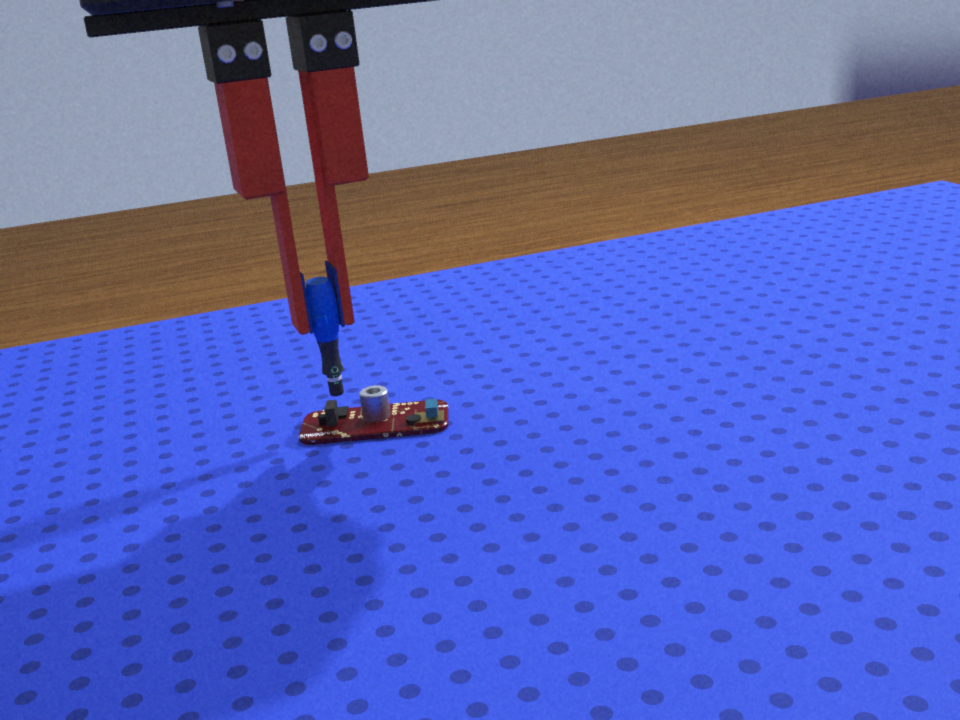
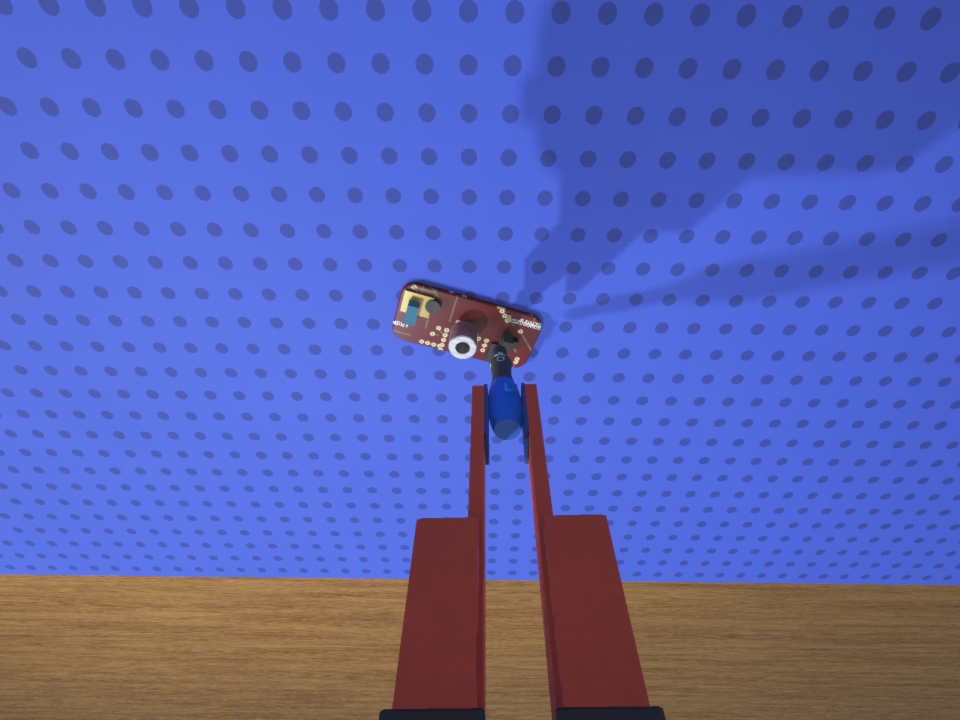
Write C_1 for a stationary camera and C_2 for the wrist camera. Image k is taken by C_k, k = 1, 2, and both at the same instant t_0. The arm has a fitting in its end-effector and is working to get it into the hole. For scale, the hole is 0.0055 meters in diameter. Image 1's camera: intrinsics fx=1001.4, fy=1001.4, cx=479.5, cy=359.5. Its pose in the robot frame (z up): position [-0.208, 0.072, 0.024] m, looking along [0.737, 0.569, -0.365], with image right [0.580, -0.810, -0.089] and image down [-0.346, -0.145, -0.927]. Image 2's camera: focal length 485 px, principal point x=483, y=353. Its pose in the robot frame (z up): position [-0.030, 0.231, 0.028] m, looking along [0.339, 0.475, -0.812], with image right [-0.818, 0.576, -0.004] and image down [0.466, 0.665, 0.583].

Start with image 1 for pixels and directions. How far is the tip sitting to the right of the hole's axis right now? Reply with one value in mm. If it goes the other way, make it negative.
-13
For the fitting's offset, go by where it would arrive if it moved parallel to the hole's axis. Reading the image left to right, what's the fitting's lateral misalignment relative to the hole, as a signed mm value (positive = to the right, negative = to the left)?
-13 mm
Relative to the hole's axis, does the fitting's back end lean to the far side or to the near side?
near side
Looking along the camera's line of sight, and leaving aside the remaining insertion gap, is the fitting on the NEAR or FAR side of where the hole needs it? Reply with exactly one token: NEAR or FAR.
NEAR
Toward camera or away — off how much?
2 mm toward the camera.
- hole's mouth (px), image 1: x=373, y=390
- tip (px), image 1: x=336, y=393
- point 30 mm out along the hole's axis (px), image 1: x=362, y=313
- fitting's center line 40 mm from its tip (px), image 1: x=319, y=290
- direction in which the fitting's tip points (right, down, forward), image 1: [0.09, 0.89, 0.44]
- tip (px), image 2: x=499, y=351
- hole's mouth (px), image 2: x=462, y=348
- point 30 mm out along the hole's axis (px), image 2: x=458, y=403
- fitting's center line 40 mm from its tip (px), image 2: x=506, y=421
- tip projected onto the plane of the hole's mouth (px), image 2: x=499, y=347
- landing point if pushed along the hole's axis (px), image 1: x=337, y=398
